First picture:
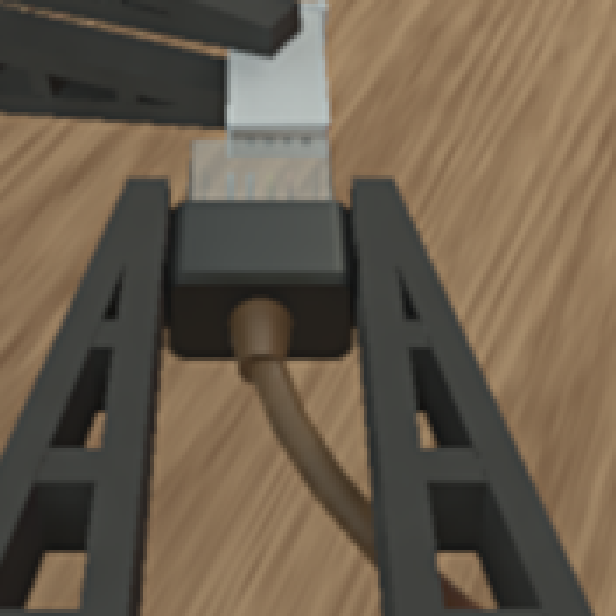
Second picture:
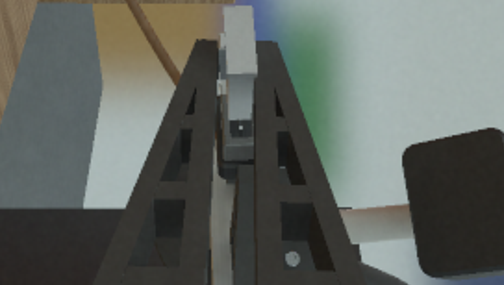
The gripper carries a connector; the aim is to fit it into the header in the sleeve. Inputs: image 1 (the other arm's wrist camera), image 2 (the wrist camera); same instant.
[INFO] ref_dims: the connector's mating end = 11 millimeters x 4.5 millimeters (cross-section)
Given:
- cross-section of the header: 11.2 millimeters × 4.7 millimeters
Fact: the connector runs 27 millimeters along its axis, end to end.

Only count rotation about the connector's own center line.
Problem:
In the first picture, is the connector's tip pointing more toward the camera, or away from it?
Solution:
toward
